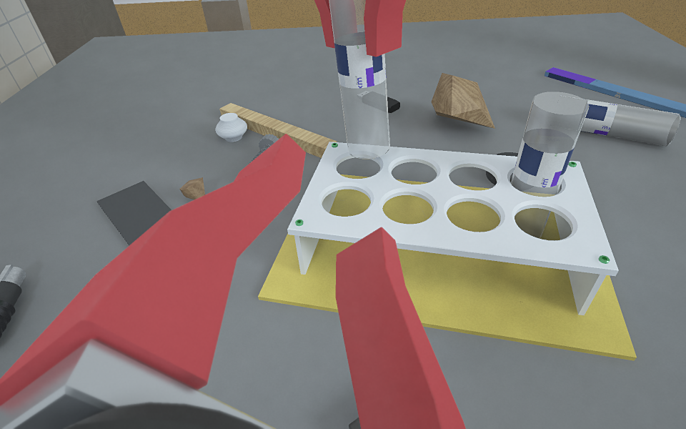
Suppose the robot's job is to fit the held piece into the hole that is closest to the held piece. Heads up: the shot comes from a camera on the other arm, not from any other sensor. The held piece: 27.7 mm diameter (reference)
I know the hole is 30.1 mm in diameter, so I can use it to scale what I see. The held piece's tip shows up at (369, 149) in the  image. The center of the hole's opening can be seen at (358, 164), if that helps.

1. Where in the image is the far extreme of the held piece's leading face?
(368, 141)
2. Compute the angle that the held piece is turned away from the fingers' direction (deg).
0°
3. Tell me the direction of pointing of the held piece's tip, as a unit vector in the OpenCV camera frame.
[0.12, 0.80, 0.59]
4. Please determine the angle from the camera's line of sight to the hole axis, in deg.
56°
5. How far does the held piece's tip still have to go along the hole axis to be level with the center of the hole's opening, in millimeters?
10.2 mm
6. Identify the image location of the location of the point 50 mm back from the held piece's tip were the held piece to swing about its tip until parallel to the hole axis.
(368, 75)
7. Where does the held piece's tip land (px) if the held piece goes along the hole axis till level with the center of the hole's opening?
(369, 162)
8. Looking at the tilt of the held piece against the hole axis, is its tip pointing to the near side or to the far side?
near side
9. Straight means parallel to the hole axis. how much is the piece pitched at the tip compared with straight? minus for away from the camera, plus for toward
+4°
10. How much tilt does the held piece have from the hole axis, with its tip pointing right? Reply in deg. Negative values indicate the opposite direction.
4
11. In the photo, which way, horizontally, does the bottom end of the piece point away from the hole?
Right
